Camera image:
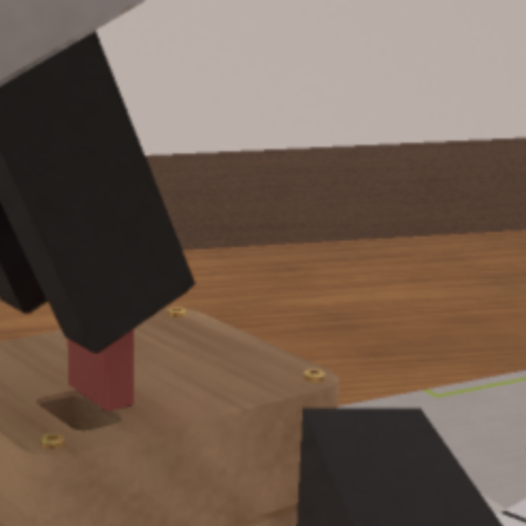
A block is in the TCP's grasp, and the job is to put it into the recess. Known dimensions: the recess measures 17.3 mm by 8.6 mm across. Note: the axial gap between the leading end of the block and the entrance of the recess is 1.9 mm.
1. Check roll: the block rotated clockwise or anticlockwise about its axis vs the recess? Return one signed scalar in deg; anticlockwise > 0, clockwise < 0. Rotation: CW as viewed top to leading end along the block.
0
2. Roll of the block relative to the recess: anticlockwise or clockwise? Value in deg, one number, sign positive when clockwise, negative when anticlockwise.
0
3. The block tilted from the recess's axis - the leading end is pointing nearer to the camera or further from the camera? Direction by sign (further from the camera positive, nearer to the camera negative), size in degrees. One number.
1
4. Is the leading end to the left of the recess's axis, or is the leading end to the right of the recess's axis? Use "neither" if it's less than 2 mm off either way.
Right
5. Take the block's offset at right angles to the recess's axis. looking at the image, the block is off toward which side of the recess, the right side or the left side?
the right side
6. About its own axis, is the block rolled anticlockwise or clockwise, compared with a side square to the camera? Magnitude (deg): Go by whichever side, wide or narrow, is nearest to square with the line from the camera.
Anticlockwise, 30°
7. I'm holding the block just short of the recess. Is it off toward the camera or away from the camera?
It's off away from the camera.
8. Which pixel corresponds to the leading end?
(100, 395)
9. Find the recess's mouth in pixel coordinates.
(78, 410)
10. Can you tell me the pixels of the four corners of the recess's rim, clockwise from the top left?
(36, 400), (76, 391), (121, 420), (80, 430)
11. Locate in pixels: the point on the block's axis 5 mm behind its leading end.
(100, 371)
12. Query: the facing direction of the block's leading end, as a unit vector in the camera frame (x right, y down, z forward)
[0.01, 0.94, 0.35]
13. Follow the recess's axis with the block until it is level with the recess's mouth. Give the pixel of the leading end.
(100, 405)
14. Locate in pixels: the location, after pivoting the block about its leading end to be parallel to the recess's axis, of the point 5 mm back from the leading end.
(100, 370)
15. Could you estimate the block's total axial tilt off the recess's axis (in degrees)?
1°
